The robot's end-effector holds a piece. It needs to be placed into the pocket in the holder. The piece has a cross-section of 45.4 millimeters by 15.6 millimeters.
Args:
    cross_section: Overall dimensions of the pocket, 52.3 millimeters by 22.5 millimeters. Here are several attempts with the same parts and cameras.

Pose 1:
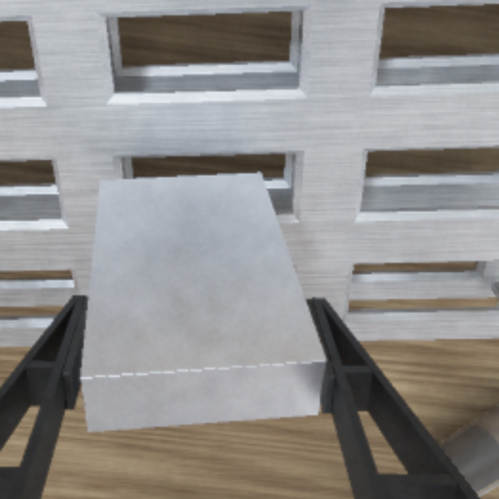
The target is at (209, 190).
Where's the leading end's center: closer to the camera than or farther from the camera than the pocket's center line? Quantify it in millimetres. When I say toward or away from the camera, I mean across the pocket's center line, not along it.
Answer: closer, 3.3 mm

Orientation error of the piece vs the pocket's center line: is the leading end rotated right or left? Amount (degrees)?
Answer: left, 5°
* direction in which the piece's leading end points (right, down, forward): [-0.08, -0.47, 0.88]

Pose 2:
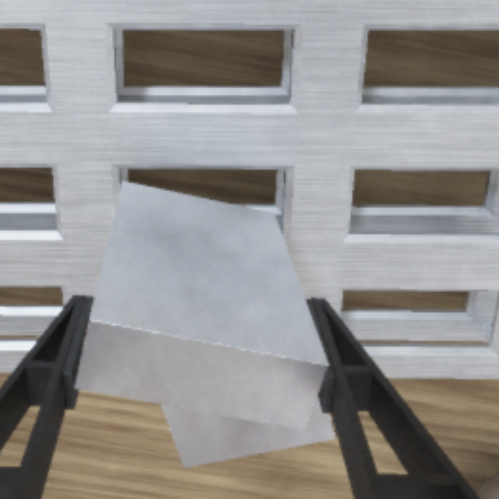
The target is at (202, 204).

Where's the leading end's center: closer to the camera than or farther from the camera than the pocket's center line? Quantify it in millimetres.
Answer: closer, 0.5 mm

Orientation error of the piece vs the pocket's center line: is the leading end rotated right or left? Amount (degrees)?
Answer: left, 2°
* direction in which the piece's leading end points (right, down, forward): [-0.01, -0.29, 0.96]

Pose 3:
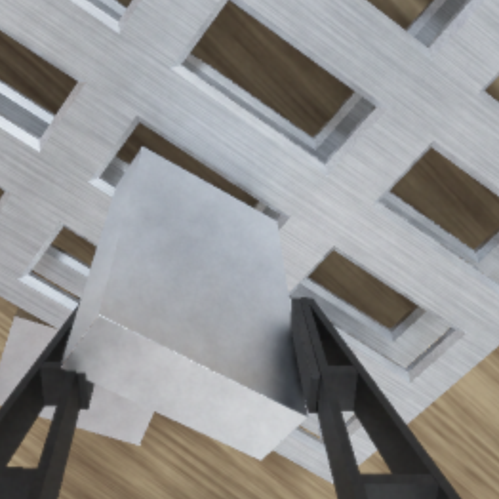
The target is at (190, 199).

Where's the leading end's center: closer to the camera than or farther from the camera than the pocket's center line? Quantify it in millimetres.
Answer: closer, 2.3 mm

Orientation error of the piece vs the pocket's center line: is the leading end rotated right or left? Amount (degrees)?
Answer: right, 1°
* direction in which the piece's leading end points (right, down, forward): [0.05, -0.42, 0.90]

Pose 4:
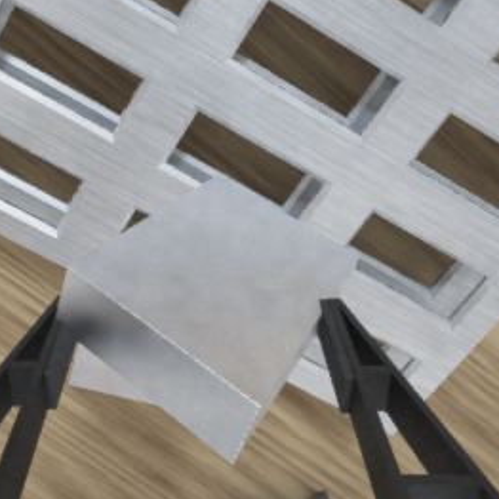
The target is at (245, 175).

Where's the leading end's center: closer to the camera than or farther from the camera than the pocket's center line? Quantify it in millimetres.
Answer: farther, 2.7 mm

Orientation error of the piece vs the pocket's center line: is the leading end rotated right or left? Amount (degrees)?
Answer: right, 28°
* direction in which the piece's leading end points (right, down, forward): [0.52, -0.21, 0.83]

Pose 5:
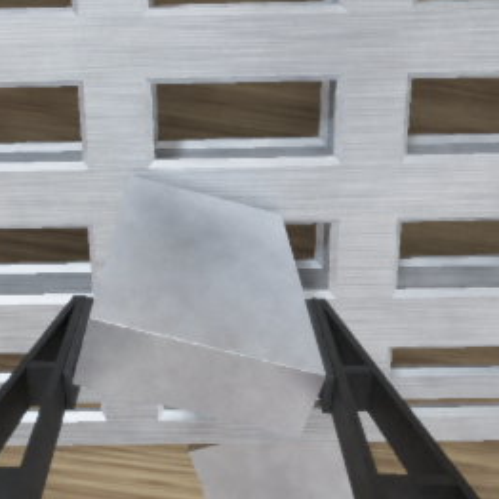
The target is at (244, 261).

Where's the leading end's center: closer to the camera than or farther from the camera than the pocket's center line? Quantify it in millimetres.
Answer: closer, 16.4 mm

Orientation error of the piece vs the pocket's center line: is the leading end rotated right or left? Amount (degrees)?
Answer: right, 1°
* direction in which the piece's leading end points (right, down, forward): [0.02, -0.31, 0.95]

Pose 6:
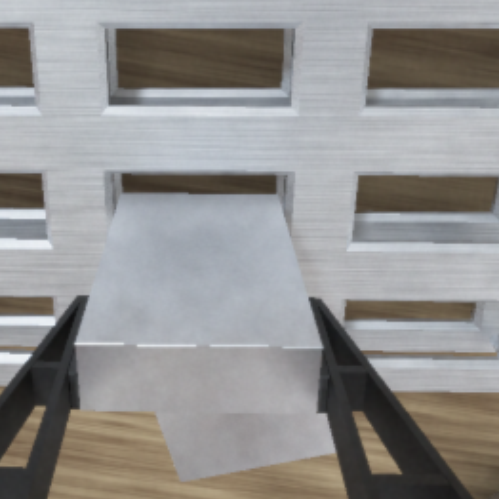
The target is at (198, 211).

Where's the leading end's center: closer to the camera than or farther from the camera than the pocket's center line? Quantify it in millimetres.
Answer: 0.0 mm

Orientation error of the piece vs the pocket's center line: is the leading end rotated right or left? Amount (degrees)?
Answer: 0°
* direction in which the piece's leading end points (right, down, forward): [0.02, -0.31, 0.95]
